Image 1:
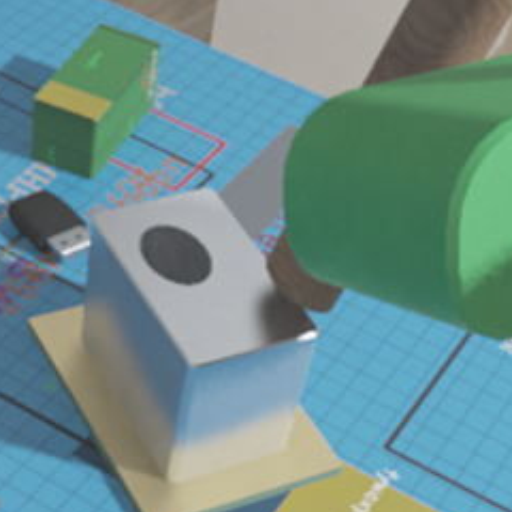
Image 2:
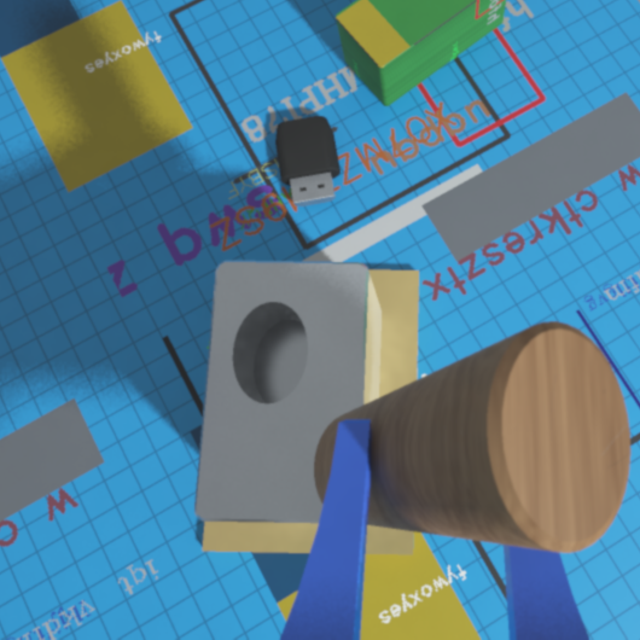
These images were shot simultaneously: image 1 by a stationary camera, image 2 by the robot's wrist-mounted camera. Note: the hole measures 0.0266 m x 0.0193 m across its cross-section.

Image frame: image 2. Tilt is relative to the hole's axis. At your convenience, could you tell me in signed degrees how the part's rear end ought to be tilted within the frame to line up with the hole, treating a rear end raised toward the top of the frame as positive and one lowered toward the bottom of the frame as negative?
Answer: -2°
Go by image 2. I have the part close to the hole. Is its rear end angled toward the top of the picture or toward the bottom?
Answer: Top
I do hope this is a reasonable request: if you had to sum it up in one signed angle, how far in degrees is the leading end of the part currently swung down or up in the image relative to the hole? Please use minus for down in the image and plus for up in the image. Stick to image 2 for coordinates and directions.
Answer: -2°
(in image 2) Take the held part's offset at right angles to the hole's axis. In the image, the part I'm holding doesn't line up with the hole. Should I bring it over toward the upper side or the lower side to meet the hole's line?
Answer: upper
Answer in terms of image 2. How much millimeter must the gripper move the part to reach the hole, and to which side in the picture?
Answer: 22 mm to the left
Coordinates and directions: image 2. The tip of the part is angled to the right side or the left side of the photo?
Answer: It is angled to the left side.
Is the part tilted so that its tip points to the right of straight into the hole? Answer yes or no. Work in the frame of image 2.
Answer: no
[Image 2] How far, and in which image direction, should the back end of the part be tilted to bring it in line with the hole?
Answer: 20° to the left
